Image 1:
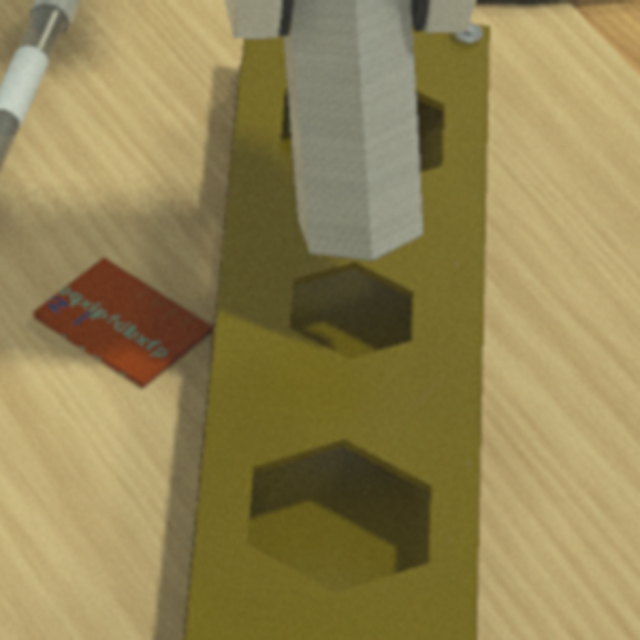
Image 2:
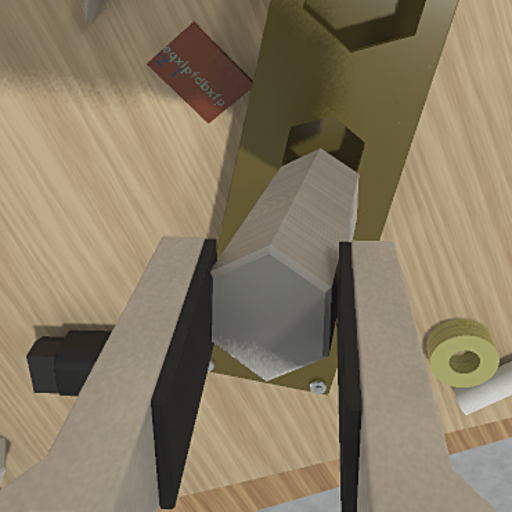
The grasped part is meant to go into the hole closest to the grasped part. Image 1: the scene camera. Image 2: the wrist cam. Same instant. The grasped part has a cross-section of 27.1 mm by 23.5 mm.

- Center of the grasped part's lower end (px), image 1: [360, 230]
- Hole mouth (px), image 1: [352, 309]
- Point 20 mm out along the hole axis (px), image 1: [363, 240]
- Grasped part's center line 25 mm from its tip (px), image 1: [353, 124]
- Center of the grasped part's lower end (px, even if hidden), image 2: [319, 191]
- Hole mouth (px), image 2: [323, 154]
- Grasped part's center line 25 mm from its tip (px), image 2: [303, 228]
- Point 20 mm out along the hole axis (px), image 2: [322, 189]
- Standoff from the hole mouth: 22.1 mm
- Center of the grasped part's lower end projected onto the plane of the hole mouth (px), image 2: [320, 152]
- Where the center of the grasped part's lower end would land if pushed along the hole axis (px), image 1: [347, 307]

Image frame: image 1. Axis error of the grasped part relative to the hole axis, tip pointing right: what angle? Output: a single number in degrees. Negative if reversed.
11.4

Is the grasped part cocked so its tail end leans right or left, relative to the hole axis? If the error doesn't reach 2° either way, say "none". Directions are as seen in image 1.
Left

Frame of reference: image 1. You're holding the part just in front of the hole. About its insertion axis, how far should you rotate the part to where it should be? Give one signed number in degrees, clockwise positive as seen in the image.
+12.4°

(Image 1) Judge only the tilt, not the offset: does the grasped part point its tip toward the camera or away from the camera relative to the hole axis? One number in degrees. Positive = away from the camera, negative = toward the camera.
-10.7

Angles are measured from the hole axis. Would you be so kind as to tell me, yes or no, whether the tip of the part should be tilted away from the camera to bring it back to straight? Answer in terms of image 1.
Yes
